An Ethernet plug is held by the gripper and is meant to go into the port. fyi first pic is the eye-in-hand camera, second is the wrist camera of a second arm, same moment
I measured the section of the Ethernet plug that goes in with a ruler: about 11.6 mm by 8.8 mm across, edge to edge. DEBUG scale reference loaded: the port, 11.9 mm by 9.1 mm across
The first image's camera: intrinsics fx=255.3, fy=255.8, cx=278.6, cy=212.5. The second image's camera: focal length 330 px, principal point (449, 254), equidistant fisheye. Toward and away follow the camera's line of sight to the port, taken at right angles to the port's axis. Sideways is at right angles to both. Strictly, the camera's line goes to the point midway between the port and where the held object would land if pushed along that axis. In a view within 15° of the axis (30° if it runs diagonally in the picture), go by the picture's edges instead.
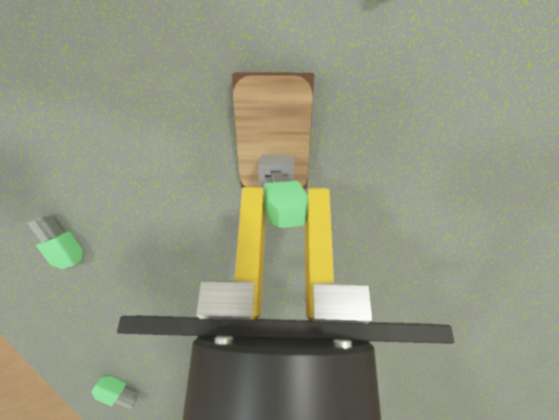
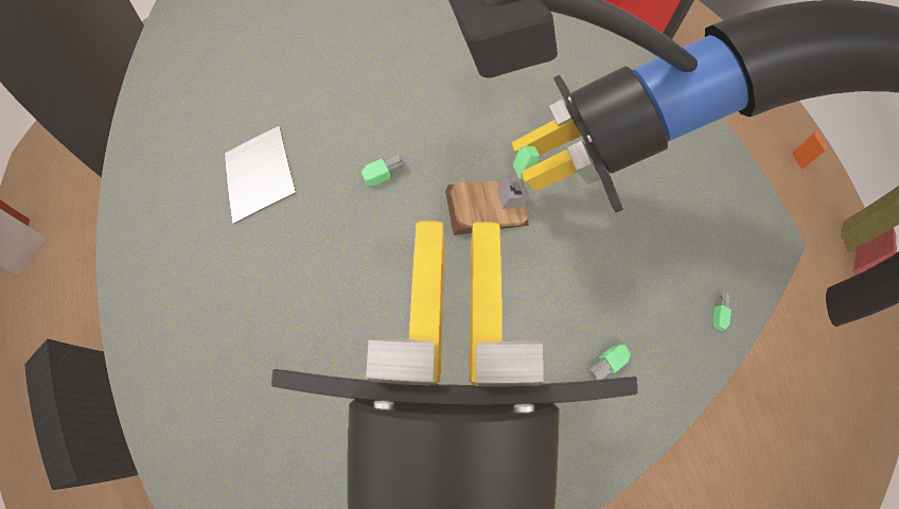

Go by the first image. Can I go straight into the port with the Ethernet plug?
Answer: Not yet. Tilt the Ethernet plug's rear end 12° left and 2° away from the camera, pivoting on its tip. Move the Ethernet plug 0.7 mm away from the camera. Then guide it straight in.
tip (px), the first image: (276, 182)
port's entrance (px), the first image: (276, 181)
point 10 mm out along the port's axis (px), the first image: (275, 189)
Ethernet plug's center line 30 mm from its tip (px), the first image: (288, 209)
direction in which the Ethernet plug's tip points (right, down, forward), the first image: [-0.18, -0.48, 0.86]
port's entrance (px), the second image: (516, 188)
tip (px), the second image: (517, 185)
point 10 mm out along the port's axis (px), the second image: (521, 181)
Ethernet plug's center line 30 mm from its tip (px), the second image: (529, 157)
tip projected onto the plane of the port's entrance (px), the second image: (515, 187)
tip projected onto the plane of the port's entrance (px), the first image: (276, 179)
